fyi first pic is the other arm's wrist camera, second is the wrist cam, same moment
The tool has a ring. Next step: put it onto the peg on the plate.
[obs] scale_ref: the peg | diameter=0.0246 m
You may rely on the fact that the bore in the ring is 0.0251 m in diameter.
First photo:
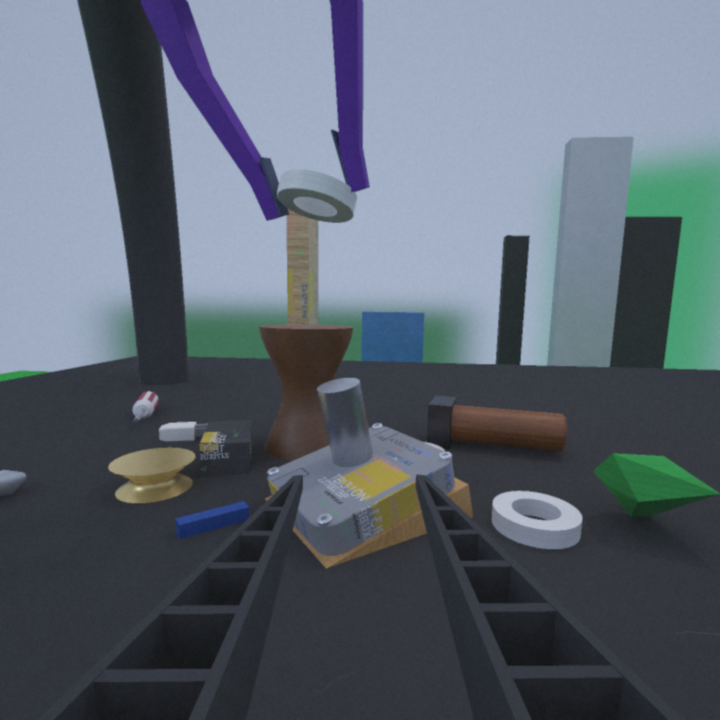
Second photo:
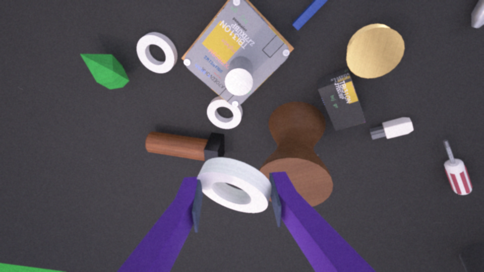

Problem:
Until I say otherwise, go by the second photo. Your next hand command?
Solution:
Swing the ring's back end 15 deg right and 23 deg closer to the camera, pivoting on its leading end. Move the ring 5.8 mm left and 28.9 mm closer to the camera. Then push it straight on.
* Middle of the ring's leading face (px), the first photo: [315, 207]
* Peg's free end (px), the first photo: [338, 385]
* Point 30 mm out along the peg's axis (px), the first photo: [327, 333]
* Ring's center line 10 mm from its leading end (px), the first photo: [319, 189]
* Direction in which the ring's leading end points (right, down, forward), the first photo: [-0.21, 0.98, 0.00]
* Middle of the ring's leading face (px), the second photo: [236, 179]
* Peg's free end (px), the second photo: [239, 82]
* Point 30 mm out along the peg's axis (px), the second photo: [237, 94]
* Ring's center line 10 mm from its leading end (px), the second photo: [231, 193]
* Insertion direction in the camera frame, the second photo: [0.03, -0.50, 0.87]
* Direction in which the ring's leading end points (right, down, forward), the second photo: [0.32, -0.74, 0.58]
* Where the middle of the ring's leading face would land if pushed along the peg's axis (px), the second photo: [242, 112]
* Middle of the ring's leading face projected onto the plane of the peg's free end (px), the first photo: [347, 369]
